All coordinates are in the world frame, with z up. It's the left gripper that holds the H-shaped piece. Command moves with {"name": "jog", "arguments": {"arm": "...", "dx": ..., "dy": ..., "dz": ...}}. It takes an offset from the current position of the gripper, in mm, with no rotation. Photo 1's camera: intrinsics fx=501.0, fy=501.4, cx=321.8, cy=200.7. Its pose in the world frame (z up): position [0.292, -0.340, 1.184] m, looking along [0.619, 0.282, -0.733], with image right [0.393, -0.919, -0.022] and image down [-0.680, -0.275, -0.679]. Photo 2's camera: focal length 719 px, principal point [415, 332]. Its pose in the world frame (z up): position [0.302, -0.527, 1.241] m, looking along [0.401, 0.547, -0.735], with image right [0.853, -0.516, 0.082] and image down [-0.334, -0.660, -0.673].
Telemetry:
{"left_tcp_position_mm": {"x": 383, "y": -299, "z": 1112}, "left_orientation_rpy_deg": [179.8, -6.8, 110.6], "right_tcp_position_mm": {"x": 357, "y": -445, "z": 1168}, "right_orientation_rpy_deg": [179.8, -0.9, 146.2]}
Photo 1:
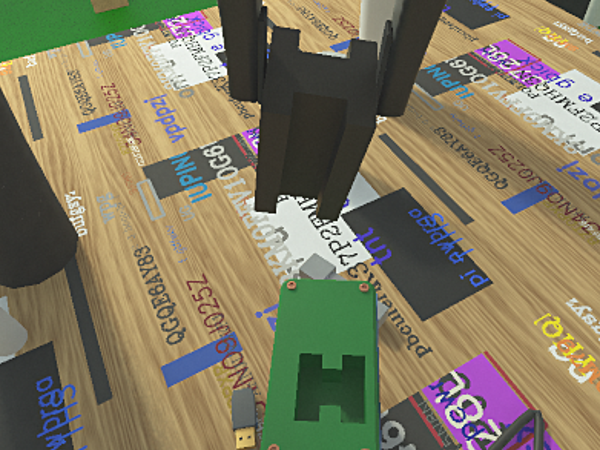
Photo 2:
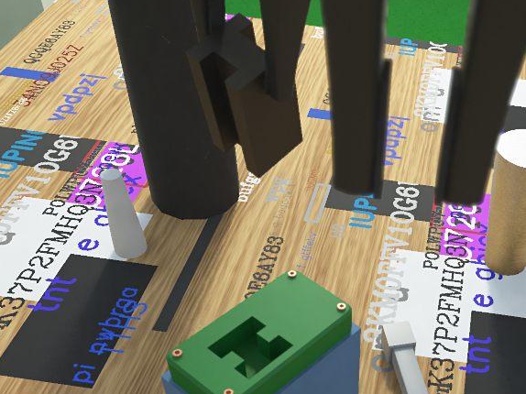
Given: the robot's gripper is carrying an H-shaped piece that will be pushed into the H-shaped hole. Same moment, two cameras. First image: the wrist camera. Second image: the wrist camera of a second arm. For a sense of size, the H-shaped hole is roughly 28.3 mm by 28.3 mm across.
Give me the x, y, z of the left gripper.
{"x": 383, "y": -299, "z": 1112}
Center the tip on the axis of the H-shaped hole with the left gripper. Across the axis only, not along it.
{"name": "jog", "arguments": {"arm": "left", "dx": -19, "dy": -18, "dz": 0}}
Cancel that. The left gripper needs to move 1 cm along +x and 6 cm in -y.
{"name": "jog", "arguments": {"arm": "left", "dx": 10, "dy": -60, "dz": 0}}
